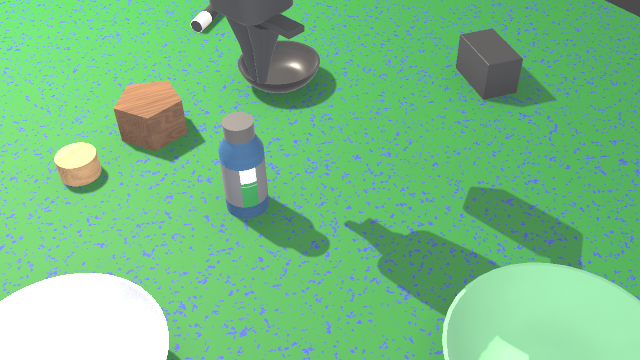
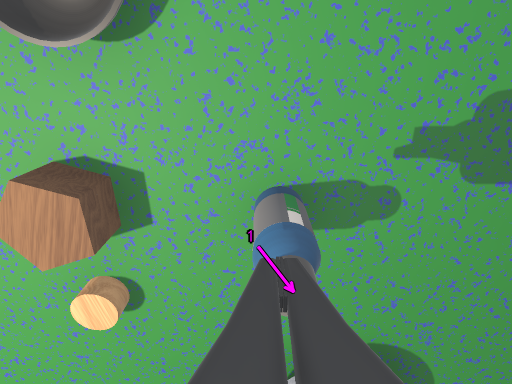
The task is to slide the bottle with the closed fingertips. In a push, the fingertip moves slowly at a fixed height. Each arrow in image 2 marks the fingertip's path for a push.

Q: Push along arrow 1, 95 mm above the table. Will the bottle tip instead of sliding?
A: Yes.

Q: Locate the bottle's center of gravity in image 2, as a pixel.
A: [283, 237]
